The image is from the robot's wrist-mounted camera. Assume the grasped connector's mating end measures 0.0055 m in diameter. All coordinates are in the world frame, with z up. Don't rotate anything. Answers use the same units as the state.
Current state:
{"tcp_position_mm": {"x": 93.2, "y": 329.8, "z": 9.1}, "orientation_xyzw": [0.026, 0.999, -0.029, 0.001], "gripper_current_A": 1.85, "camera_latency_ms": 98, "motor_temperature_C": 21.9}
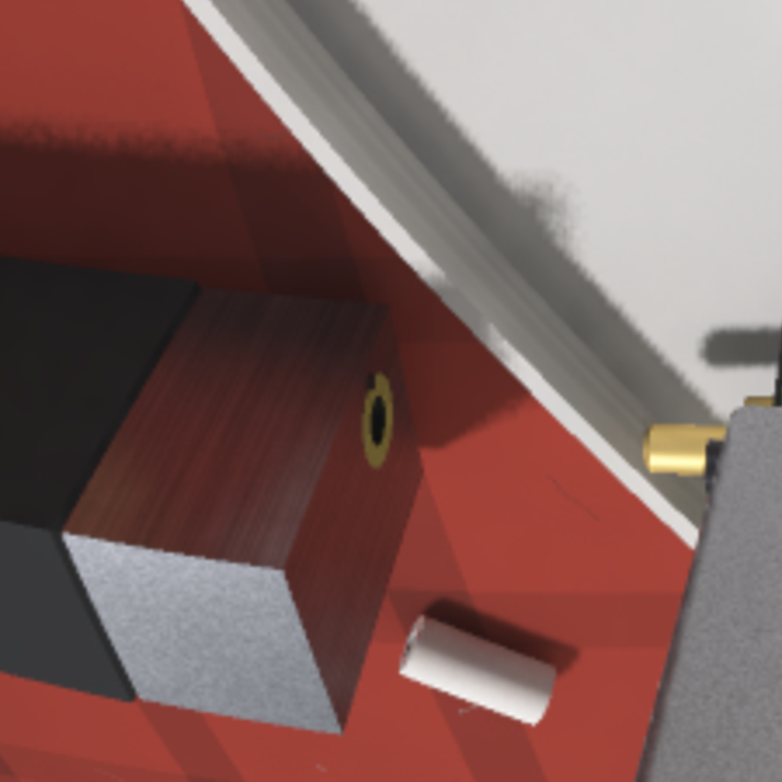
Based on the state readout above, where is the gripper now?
{"x": 93.2, "y": 329.8, "z": 9.1}
